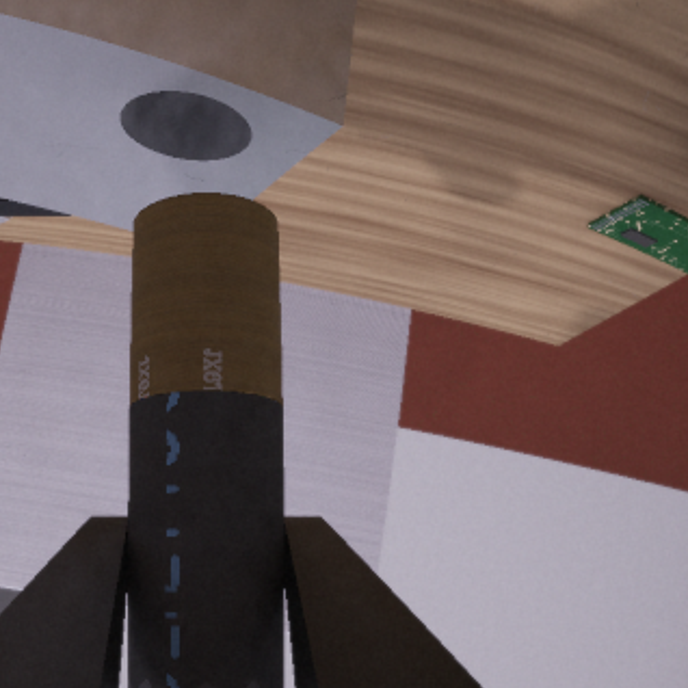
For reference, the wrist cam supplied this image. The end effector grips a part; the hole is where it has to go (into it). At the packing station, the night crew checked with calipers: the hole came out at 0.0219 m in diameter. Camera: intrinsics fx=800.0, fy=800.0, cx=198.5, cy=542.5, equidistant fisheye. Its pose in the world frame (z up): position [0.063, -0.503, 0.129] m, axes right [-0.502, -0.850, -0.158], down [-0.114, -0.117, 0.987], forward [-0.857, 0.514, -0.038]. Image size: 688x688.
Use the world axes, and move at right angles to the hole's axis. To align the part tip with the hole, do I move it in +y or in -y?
+y

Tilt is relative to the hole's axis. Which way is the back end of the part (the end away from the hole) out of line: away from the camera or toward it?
Toward it

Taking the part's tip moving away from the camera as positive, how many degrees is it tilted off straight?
2°

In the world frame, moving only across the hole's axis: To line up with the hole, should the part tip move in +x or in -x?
-x

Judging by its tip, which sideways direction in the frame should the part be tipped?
Right

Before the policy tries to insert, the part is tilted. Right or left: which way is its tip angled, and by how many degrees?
Left, 9 degrees

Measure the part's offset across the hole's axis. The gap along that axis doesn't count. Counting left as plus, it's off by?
-5.8 mm

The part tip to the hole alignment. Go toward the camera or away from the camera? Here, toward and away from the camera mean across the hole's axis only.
away

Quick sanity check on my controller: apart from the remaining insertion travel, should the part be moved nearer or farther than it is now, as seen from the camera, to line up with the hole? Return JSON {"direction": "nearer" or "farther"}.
{"direction": "farther"}

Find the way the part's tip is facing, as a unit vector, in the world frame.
[0.07, 0.14, -0.99]

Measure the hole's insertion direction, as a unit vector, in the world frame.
[0.00, 0.00, -1.00]
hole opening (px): (185, 128)
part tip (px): (205, 223)
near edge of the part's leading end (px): (213, 190)
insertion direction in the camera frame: [0.16, -0.99, 0.04]
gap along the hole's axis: 21.2 mm
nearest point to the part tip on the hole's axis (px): (163, 240)
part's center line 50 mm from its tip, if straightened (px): (147, 566)
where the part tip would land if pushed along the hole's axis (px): (227, 106)
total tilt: 9°
